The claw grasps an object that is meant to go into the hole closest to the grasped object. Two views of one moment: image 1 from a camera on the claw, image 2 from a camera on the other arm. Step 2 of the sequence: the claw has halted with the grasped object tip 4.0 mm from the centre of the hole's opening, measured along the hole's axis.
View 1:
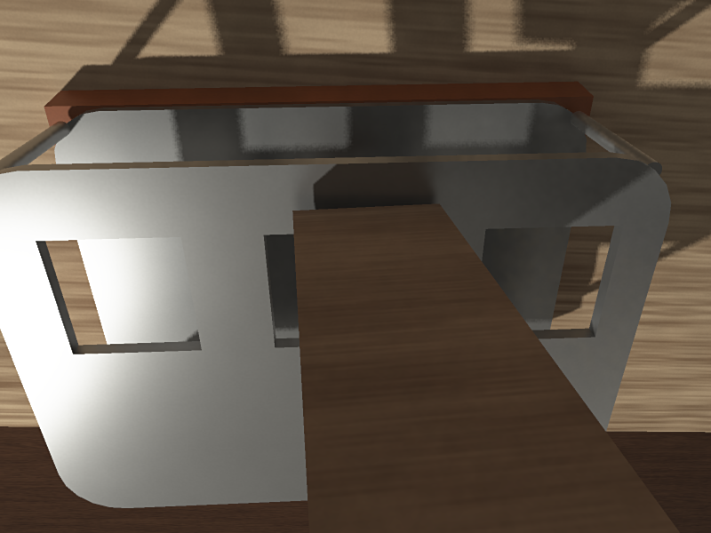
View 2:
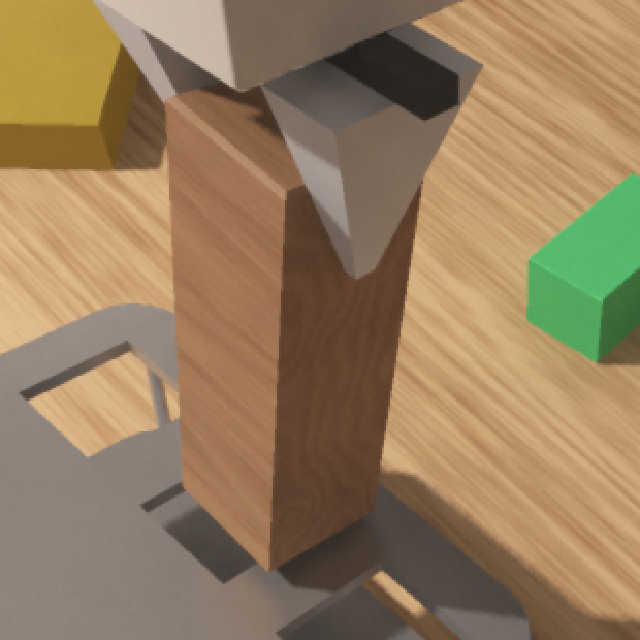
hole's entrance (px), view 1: x=336, y=292
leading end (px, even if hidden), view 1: x=366, y=270
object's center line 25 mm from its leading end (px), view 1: x=381, y=320
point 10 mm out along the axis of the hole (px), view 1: x=337, y=313
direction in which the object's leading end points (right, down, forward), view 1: [-0.12, -0.44, 0.89]
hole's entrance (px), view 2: x=236, y=510
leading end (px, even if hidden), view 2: x=279, y=501
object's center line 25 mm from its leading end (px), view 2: x=282, y=439
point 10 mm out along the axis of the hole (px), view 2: x=232, y=486
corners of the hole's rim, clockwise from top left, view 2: x=138, y=505, x=247, y=444, x=331, y=516, x=223, y=584
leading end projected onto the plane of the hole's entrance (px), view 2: x=280, y=511
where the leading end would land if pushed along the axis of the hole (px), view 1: x=365, y=263
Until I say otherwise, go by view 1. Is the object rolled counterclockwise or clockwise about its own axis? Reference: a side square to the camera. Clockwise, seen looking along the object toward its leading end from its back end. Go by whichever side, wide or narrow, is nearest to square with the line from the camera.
clockwise
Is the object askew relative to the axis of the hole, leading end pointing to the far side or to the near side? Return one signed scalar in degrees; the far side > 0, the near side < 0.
3
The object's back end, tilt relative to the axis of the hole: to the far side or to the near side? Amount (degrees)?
3° to the near side
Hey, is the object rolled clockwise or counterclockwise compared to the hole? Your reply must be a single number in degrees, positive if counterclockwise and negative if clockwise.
0
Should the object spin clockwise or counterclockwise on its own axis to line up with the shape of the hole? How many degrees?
0°
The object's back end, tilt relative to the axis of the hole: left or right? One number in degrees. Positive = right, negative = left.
4
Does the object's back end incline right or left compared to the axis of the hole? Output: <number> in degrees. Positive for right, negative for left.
4
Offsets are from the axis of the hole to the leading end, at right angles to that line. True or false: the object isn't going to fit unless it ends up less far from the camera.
False
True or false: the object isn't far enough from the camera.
True
